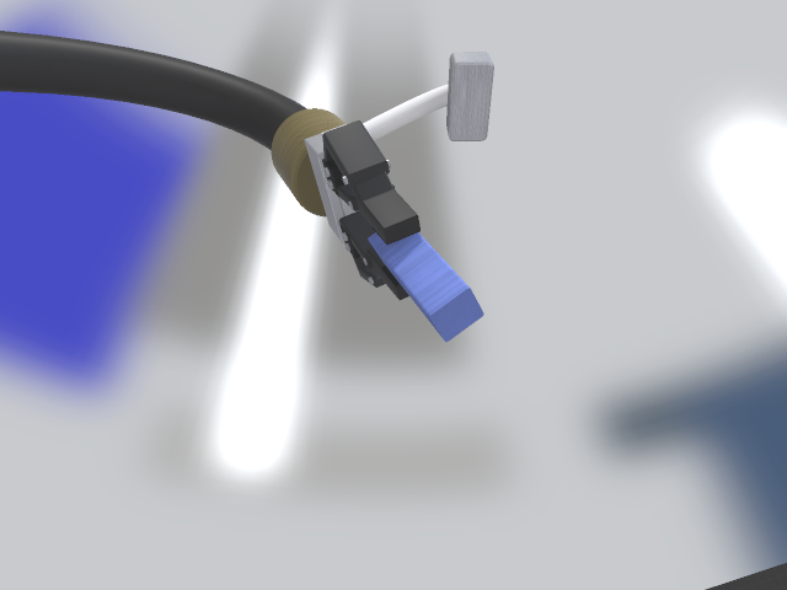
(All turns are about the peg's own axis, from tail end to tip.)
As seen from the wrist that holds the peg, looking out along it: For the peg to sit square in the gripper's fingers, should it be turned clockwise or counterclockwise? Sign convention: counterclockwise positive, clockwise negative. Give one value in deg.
16.9
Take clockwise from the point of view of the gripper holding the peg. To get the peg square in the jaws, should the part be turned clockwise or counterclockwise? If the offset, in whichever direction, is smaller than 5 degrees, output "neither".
counterclockwise
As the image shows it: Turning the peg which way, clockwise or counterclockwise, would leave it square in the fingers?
clockwise
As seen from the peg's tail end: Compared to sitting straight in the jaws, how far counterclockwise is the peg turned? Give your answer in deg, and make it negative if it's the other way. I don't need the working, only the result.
-16.9
